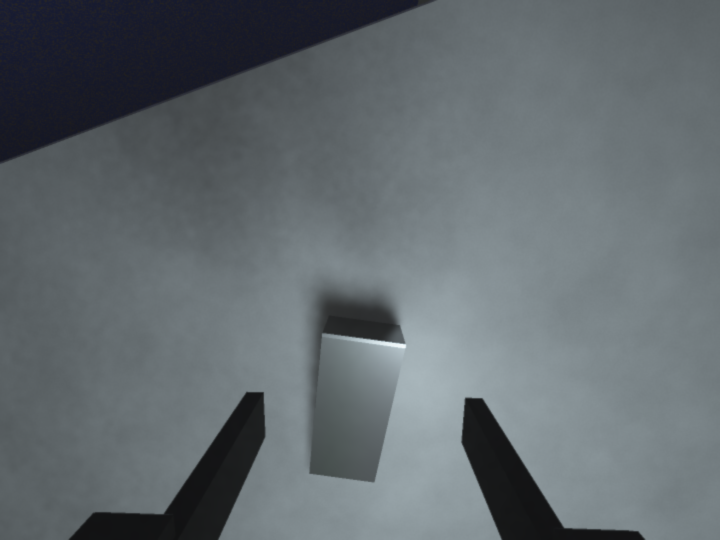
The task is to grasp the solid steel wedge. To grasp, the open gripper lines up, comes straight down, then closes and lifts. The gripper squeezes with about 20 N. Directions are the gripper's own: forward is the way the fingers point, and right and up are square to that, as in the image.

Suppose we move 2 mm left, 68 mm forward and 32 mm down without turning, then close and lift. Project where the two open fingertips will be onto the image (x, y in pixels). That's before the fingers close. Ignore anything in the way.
[300, 388] and [421, 391]

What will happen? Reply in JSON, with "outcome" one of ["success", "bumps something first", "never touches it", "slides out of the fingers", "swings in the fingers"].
{"outcome": "success"}
